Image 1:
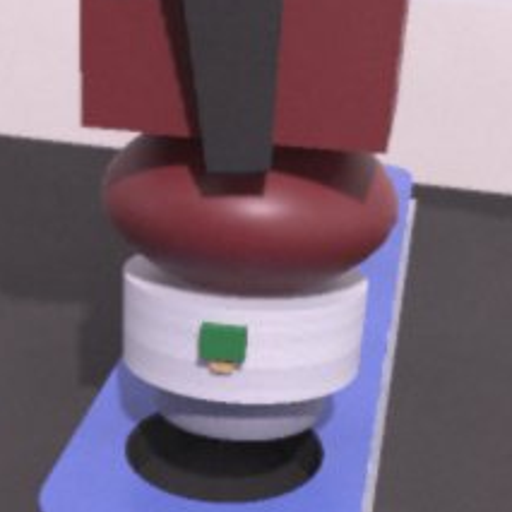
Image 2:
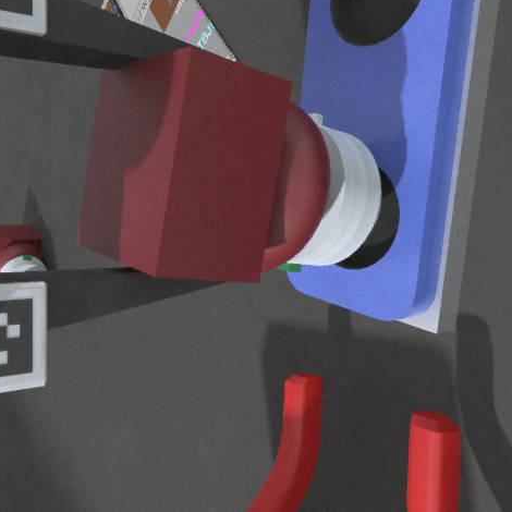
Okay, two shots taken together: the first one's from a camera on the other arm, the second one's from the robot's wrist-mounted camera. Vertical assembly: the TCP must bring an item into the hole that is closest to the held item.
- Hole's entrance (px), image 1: (224, 447)
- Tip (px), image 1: (238, 406)
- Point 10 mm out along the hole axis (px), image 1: (226, 386)
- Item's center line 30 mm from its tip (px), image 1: (251, 192)
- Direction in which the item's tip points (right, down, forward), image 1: [-0.06, 0.87, 0.49]
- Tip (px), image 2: (342, 202)
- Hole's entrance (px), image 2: (350, 214)
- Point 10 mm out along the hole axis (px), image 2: (323, 214)
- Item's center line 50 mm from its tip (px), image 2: (176, 169)
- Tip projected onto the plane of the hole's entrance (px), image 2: (355, 202)
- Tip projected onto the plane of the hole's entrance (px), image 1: (236, 437)
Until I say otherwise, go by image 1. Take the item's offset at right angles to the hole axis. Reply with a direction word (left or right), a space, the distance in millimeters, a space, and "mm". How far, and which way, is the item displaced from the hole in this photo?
right 1.7 mm
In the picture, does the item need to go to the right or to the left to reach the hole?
It needs to go to the left.
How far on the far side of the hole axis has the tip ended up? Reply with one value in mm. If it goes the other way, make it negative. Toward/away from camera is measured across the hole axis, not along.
3.0
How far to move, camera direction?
3.0 mm toward the camera.
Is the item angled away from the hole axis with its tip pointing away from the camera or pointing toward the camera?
Toward
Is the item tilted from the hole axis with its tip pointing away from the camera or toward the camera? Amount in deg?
Toward, 6°
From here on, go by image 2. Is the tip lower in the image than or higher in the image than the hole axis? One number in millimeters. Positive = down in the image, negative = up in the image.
-3.1
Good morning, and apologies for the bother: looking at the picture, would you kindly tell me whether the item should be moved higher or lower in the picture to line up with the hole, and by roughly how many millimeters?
Lower, by 3.1 mm
